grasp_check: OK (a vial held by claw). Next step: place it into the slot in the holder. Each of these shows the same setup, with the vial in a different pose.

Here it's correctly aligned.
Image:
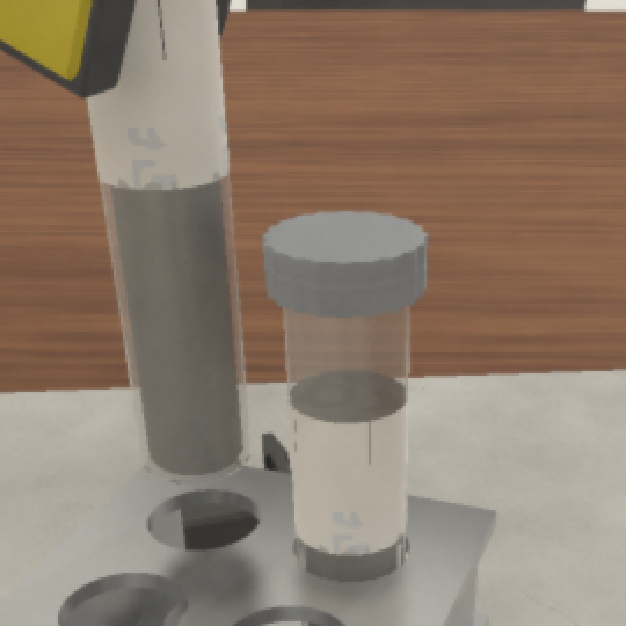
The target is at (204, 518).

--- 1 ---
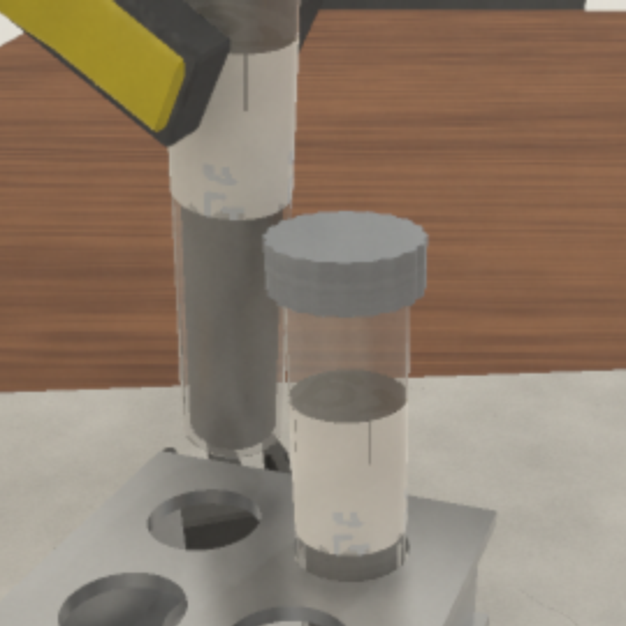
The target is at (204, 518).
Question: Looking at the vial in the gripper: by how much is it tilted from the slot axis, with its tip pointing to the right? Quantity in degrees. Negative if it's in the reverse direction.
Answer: -4

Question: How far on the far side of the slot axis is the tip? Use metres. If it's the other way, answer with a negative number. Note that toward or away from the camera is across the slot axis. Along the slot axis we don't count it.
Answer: +0.0163

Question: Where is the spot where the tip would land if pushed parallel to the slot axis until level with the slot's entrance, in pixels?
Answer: (236, 467)

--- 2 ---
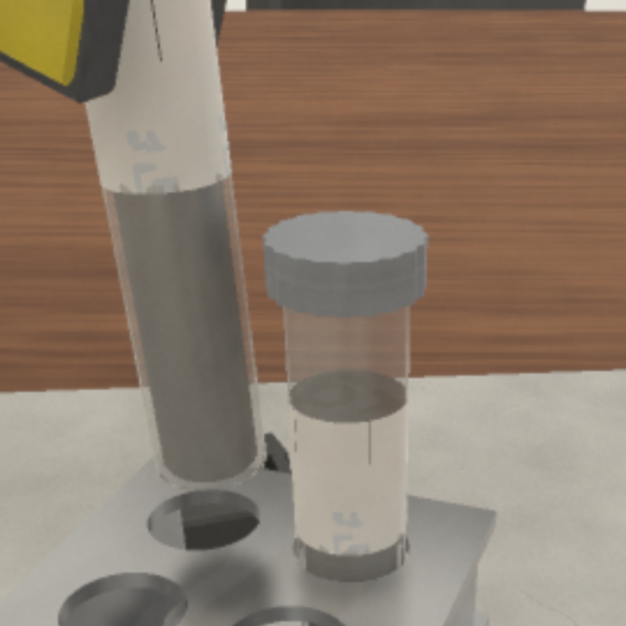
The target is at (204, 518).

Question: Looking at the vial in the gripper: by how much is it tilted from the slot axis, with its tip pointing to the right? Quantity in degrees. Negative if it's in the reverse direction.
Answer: +3

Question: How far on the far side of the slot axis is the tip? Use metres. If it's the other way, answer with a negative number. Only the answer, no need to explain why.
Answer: -0.0024

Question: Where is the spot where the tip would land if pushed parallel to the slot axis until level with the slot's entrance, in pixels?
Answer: (218, 525)

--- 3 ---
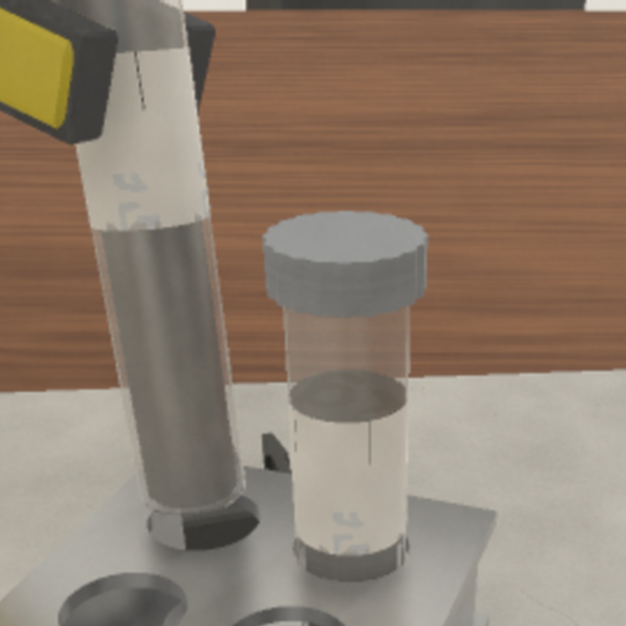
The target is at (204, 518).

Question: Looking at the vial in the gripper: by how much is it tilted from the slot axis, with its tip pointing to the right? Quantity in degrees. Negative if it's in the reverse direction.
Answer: +2

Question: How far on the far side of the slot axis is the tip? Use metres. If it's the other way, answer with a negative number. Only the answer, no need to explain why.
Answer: +0.0029

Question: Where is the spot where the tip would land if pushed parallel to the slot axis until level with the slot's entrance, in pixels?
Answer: (196, 510)

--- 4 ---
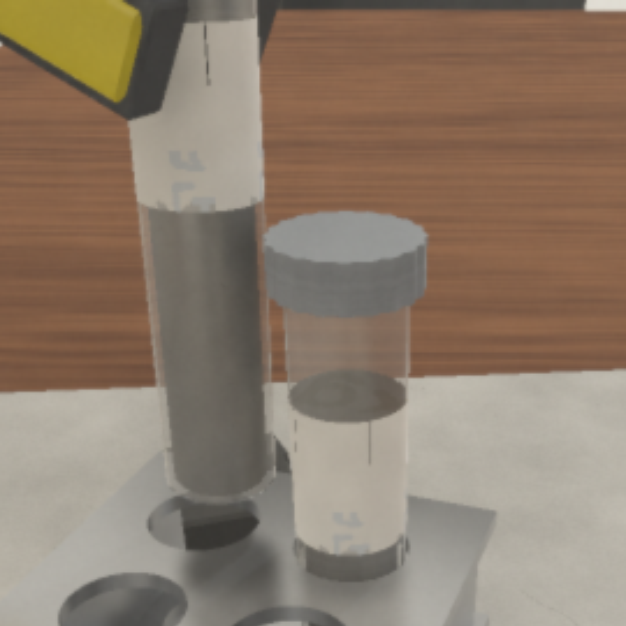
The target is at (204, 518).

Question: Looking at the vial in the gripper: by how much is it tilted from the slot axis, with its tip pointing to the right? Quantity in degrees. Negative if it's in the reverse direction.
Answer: -1

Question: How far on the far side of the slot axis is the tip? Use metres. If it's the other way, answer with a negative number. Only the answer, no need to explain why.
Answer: -0.0017

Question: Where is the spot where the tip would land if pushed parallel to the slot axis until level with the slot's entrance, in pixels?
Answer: (226, 521)

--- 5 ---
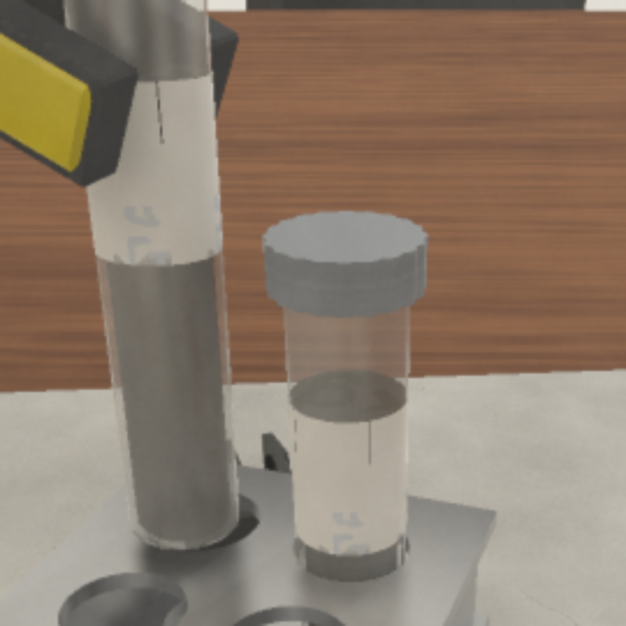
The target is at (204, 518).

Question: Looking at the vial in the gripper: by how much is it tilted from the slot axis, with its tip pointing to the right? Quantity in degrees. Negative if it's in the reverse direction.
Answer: -2

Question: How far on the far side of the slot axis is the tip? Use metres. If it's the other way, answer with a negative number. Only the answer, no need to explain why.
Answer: -0.0042

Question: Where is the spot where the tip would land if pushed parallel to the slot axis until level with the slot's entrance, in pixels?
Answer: (186, 534)

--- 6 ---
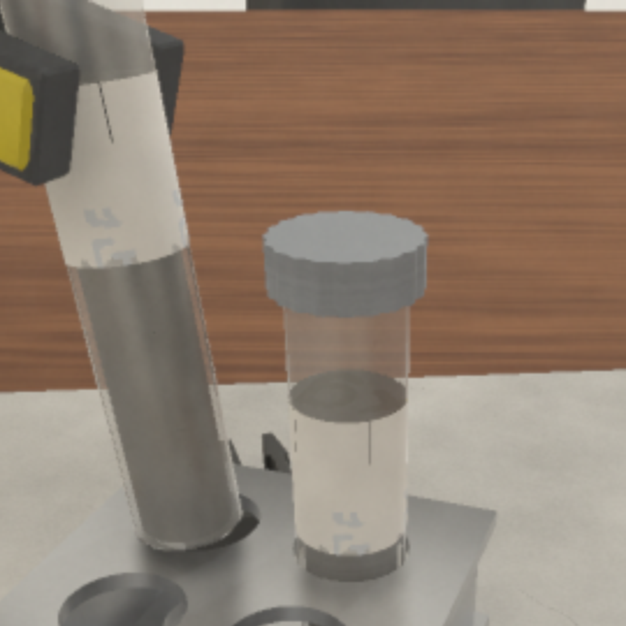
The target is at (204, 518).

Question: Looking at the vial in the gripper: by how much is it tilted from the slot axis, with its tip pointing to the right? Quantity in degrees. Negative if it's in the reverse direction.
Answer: +5

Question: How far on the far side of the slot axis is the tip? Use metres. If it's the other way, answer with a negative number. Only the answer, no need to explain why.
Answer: -0.0037

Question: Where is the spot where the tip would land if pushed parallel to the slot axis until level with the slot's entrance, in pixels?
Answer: (190, 532)

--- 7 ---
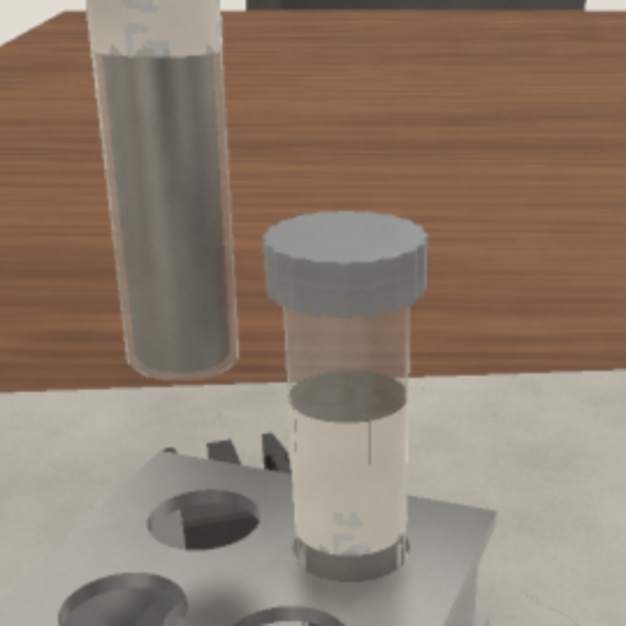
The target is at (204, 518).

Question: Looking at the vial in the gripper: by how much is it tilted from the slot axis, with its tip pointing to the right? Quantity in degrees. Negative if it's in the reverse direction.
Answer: -2

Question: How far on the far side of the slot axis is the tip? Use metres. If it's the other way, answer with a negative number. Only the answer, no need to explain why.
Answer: +0.0068

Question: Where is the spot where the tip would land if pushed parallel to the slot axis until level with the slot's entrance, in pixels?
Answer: (199, 498)
